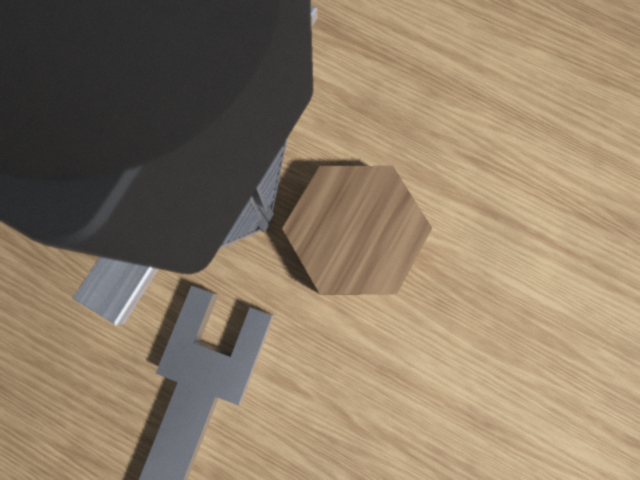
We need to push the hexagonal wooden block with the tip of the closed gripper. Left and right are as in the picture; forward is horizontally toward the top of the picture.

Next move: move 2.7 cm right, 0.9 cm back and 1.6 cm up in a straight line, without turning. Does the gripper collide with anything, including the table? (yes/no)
yes
